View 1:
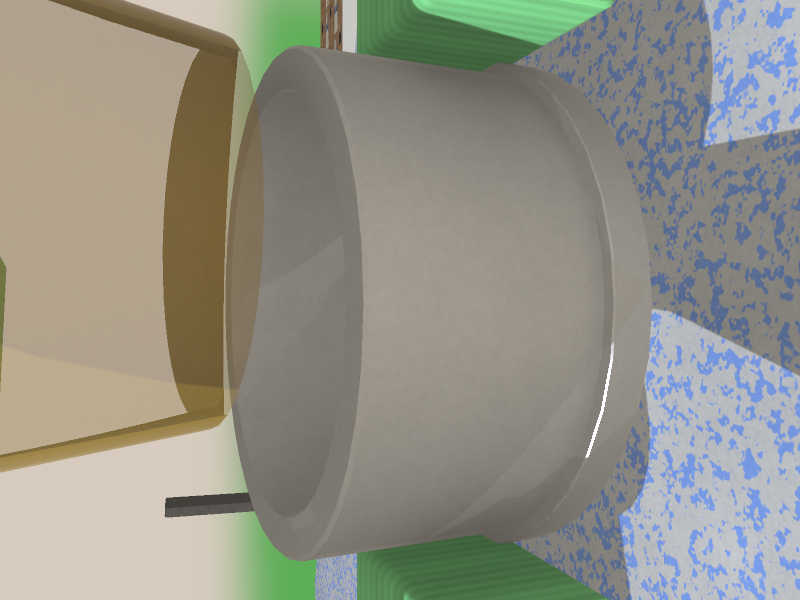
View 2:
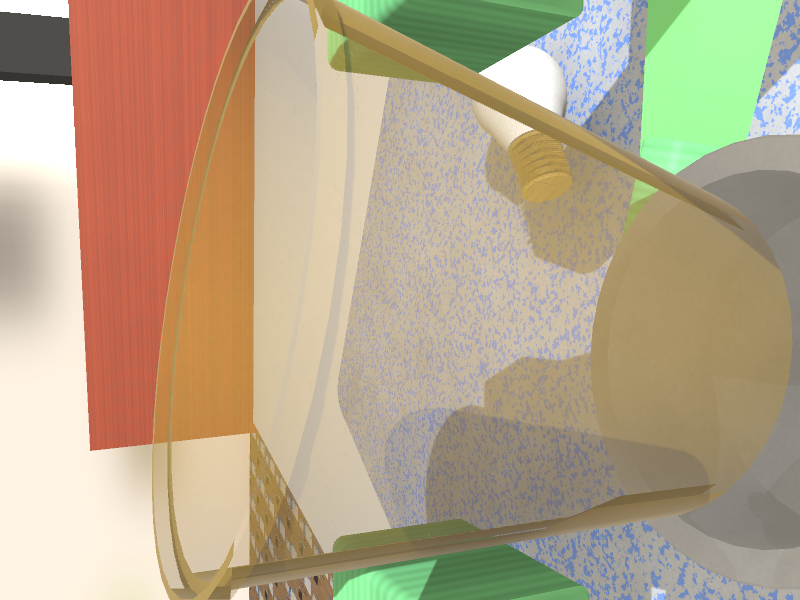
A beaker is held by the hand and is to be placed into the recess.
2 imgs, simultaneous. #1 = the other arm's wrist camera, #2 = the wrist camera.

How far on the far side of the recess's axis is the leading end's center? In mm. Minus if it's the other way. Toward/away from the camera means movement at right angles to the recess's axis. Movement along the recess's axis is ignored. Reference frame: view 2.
8.6
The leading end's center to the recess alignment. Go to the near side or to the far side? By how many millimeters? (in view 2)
8.6 mm to the near side
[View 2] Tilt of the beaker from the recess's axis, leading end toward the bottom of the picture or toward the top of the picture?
down
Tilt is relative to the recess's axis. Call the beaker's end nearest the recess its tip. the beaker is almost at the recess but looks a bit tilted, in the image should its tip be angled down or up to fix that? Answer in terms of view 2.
its tip should be angled up.
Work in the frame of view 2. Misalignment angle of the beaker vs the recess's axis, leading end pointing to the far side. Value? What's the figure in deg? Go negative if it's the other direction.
0.1
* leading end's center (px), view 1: [205, 234]
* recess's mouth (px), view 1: [273, 303]
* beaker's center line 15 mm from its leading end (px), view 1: [69, 227]
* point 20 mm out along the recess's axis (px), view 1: [97, 303]
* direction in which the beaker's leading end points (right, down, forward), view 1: [0.88, 0.01, 0.47]
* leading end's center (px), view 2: [645, 348]
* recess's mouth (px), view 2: [733, 355]
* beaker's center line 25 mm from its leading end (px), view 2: [499, 325]
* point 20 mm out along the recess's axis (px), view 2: [621, 346]
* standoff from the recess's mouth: 7.8 mm
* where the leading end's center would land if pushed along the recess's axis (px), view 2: [685, 351]
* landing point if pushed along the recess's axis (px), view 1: [268, 237]
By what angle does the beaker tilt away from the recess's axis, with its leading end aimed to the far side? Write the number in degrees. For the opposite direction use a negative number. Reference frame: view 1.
3.4
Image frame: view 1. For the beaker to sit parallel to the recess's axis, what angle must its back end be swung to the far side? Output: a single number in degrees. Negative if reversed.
3.4
